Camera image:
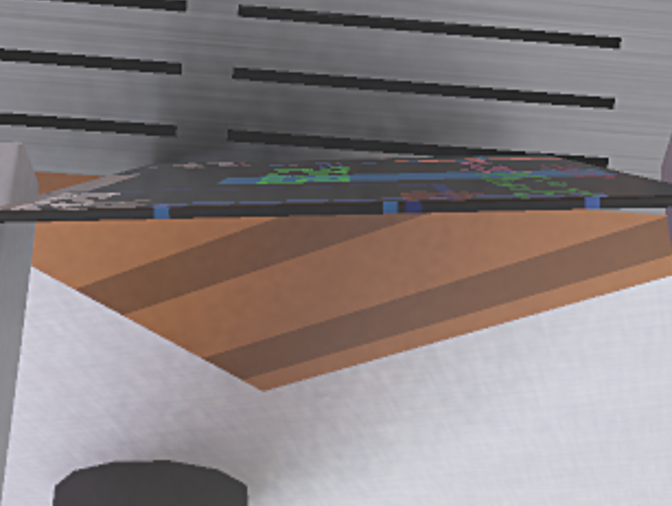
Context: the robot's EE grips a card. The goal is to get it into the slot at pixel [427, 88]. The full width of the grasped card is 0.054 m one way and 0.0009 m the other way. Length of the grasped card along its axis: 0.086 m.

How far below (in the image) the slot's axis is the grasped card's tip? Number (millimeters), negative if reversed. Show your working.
Tip at (348, 162), slot at (427, 88)
Gap along the axis ≈ 3.6 mm
Pushed straight in, it lands at (344, 158)
Its miss has a component of 68.4 px toward the bottom of the picture
Scale that way ≈ 7.09 px/mm
Offset = 68.4 / 7.09 = 9.6 mm
=> 9.6

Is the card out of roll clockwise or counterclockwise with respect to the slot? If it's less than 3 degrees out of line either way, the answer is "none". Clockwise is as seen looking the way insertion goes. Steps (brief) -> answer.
Across its tip, its midline runs from (162, 166) to (535, 158)
Matched to the slot, that would run from (162, 146) to (534, 178)
So it's rolled about 6° counterclockwise
=> counterclockwise

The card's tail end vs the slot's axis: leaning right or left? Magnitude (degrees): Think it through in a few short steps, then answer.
Tip at (348, 162)
50 mm back along its center line: (348, 182)
If it were straight, that would be at (414, 238)
The difference has a component of 64.9 px left
At about 9.87 px/mm, that's 64.9 / 9.87 = 6.6 mm
Its tail end leans asin(6.6 / 50) = 8° that way, so its tip points right
=> left, 8 degrees

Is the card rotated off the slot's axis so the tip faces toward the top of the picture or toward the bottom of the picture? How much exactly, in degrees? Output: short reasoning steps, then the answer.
Tip at (348, 162)
50 mm back along its center line: (348, 182)
If it were straight, that would be at (414, 238)
The difference has a component of 56.4 px toward the top of the picture
At about 9.87 px/mm, that's 56.4 / 9.87 = 5.7 mm
Its tail end leans asin(5.7 / 50) = 7° that way, so its tip points toward the bottom of the picture
=> down, 7 degrees

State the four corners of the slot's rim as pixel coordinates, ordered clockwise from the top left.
(238, 67), (610, 97), (609, 109), (237, 79)

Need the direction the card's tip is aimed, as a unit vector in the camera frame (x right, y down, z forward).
[0.01, 0.03, 1.00]

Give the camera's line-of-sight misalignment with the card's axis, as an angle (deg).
2 degrees
